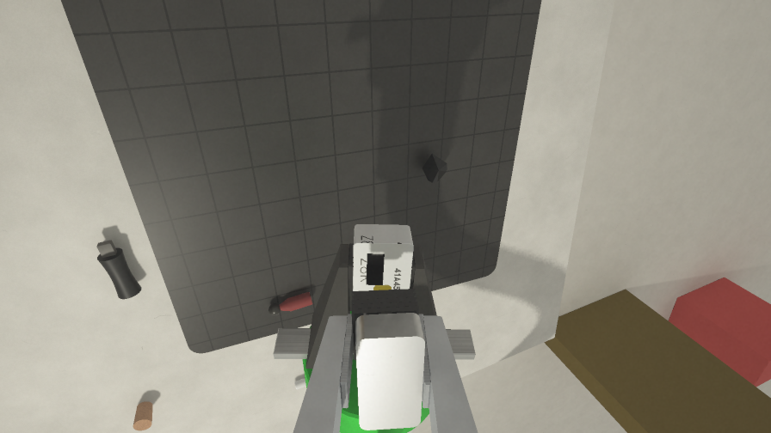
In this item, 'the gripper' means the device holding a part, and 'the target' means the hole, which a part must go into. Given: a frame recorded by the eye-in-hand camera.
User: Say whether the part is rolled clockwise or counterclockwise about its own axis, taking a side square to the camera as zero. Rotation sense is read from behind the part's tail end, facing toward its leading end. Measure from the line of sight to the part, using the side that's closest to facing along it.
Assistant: Clockwise

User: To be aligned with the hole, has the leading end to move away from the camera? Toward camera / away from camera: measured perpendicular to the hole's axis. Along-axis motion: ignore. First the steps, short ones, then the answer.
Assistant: Leading end at (381, 297), hole at (375, 269)
Gap along the axis ≈ 16.1 mm
Pushed straight in, it lands at (380, 273)
Its miss has a component of 4.0 px away from the camera
Scale that way ≈ 1.85 px/mm
Offset = 4.0 / 1.85 = 2.2 mm
So: No
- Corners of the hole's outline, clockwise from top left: (367, 253), (384, 253), (382, 285), (366, 284)
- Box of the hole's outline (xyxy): [366, 253, 384, 285]
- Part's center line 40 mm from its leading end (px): (389, 376)
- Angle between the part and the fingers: 4 degrees
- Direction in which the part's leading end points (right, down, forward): [-0.07, -0.45, 0.89]
